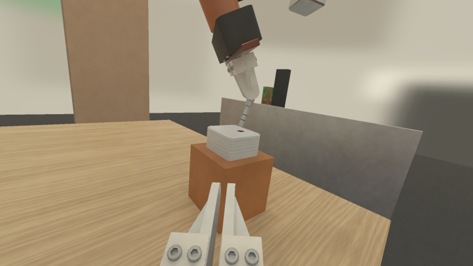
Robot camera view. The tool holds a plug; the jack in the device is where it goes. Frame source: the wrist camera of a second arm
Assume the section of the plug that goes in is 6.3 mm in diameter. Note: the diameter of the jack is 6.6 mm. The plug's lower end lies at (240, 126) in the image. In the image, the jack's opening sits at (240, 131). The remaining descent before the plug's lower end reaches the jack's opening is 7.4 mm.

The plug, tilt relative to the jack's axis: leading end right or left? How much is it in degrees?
14° left

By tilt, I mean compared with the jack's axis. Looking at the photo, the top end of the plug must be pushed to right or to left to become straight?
left

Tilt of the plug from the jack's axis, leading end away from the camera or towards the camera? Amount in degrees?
Unclear from this view: probably between 41° towards and 4° towards. A closer look or another angle would help.

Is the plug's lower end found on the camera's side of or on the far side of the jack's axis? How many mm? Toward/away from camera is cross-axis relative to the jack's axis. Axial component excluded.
Hard to tell from this view: somewhere between 14.0 mm to the camera's side and 12.0 mm to the far side. A closer look or another angle would help.
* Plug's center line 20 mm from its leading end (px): (245, 112)
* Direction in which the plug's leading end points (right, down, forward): [-0.35, 0.93, 0.10]
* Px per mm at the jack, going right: 0.7
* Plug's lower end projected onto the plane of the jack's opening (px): (239, 131)
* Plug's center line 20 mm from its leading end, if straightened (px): (242, 112)
